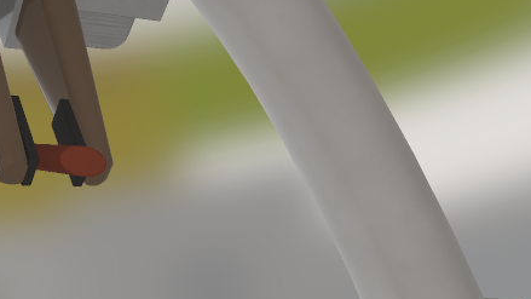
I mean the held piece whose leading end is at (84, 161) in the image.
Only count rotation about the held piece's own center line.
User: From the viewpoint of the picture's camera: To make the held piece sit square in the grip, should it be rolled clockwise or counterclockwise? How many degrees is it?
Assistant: 9 deg counterclockwise
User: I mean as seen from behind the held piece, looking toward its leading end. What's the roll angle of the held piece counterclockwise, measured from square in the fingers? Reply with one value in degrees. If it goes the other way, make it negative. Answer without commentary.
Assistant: +9
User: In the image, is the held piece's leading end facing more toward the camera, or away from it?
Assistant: Toward
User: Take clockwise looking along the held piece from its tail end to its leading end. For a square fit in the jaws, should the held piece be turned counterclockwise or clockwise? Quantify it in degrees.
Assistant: 9 deg clockwise
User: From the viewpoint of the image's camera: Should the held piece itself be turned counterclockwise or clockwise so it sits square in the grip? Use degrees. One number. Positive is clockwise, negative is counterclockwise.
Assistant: -9
